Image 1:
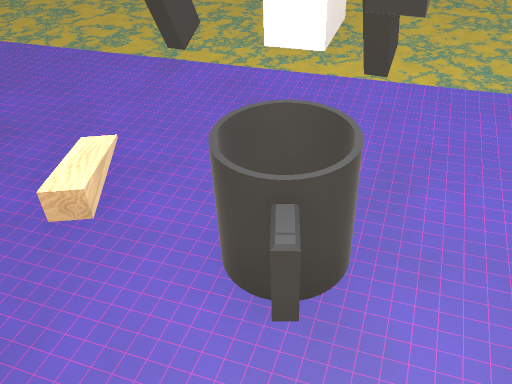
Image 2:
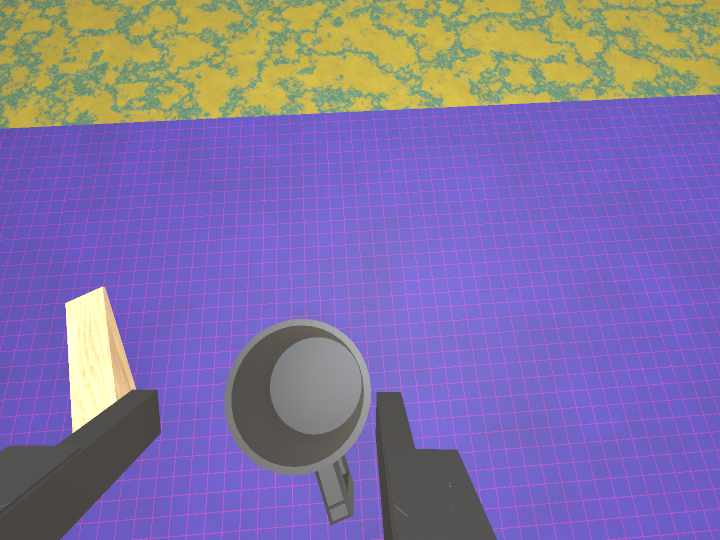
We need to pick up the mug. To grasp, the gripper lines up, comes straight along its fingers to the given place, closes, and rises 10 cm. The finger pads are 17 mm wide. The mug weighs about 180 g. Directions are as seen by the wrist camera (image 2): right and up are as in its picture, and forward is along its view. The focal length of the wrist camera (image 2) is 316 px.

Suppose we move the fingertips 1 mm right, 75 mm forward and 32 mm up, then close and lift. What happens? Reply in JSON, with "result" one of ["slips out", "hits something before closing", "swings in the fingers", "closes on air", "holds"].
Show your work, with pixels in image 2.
Open fingertips: [240, 302] and [371, 303]
Their height above the table: 59 mm
Way in: clear.
The fingers overlap it by 24 mm from their tips.
They meet a corner or a slope.
That's too steep for friction to hold.
Answer: {"result": "slips out"}
